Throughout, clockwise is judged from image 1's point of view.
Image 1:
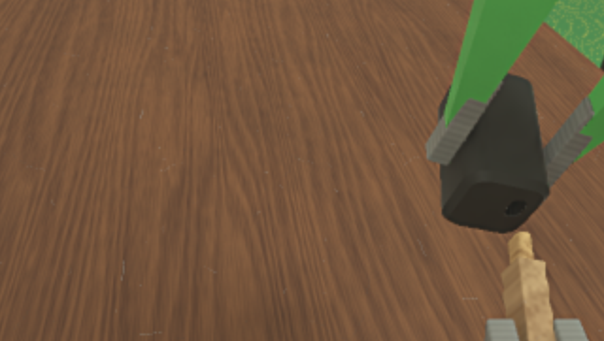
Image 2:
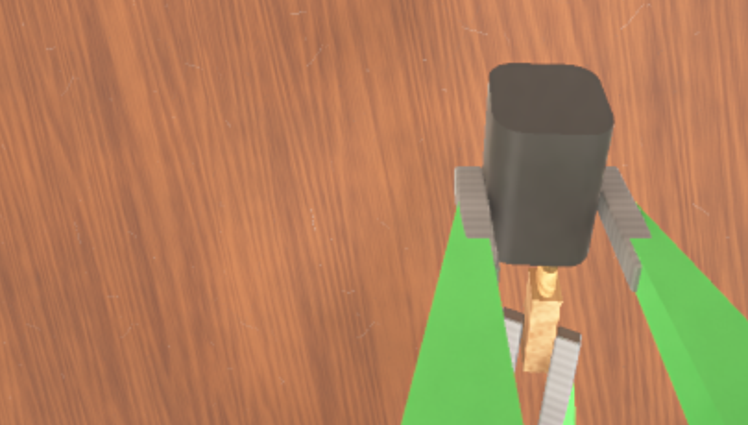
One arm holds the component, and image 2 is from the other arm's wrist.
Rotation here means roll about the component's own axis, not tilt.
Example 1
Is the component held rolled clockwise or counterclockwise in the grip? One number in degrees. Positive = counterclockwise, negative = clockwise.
-19
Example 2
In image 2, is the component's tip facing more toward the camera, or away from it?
toward
